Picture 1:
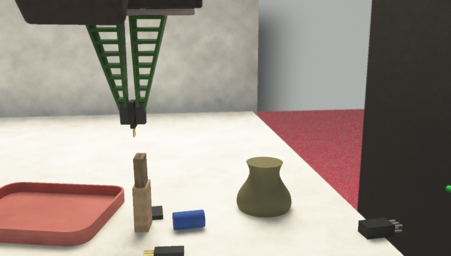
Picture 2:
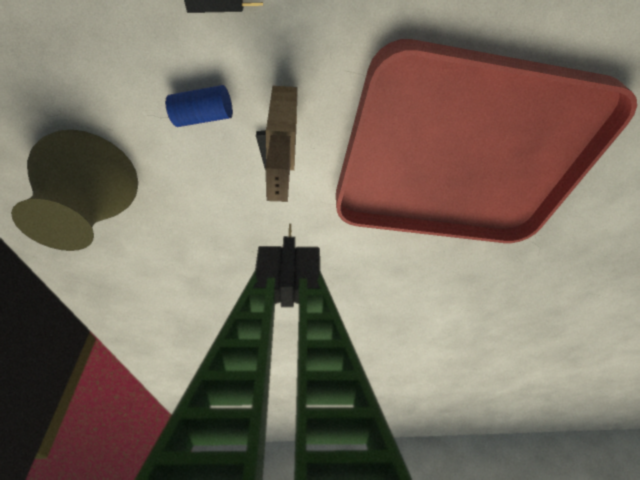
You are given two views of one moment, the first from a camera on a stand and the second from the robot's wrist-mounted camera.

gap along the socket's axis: 14.7 mm
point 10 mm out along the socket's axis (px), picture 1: x=139, y=145
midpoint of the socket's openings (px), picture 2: x=277, y=185
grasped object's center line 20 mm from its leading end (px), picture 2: x=288, y=267
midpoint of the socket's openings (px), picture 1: x=139, y=155
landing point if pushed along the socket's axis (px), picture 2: x=291, y=208
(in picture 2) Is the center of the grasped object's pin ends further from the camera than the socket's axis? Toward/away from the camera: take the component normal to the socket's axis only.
yes
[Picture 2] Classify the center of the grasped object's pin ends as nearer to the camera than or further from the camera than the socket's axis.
further
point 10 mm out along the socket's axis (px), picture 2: x=275, y=200
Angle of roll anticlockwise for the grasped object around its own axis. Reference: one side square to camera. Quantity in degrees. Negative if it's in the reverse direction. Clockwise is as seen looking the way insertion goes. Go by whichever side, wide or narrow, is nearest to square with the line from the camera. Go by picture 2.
3
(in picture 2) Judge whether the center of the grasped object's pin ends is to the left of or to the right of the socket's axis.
right
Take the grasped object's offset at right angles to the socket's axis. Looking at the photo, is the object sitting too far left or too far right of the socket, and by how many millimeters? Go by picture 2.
Too far right, 6.9 mm
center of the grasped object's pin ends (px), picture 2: x=290, y=231
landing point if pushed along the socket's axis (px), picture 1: x=135, y=151
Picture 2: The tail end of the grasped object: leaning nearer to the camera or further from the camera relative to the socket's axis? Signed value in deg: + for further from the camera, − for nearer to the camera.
0
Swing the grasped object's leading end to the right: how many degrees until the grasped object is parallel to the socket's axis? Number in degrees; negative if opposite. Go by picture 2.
0
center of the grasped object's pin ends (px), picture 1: x=134, y=136
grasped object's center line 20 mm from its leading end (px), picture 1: x=133, y=115
